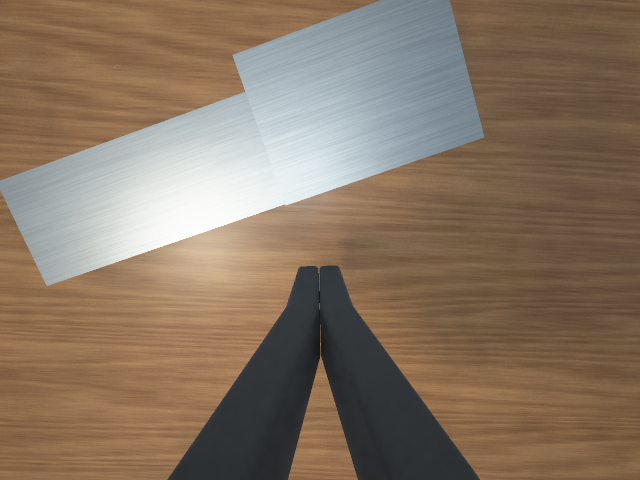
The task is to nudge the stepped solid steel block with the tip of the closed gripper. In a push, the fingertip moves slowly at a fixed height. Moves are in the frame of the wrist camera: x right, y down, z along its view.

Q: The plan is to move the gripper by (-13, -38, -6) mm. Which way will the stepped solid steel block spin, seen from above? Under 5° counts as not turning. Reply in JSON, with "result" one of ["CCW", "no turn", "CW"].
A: {"result": "no turn"}

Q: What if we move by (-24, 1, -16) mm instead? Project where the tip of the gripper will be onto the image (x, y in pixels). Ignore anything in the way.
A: (236, 304)

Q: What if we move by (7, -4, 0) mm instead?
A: (341, 277)
